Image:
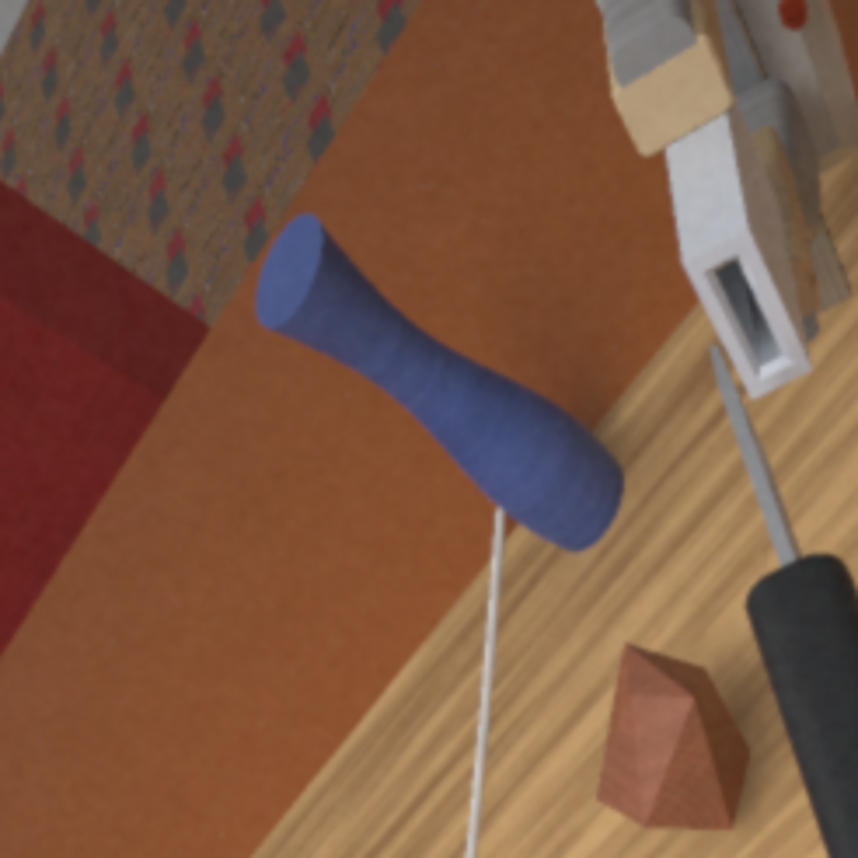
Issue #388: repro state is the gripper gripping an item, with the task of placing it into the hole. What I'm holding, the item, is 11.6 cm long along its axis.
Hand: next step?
Swing the item's tail end 8° to the left and 6° toward the viewer, pivoting on its tip. Twist it 4° anticlockwise, as seen from its tail end. Move the item 4.1 mm to the right. Then push it straight in.
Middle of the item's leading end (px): (727, 376)
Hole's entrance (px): (750, 319)
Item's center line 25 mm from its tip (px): (780, 527)
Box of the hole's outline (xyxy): [714, 262, 784, 371]
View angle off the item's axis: 39°
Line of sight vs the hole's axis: 31°
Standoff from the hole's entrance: 11.1 mm
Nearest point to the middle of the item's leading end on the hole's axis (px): (760, 374)
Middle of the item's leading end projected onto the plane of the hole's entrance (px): (717, 320)
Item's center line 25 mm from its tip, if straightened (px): (749, 513)
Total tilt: 10°
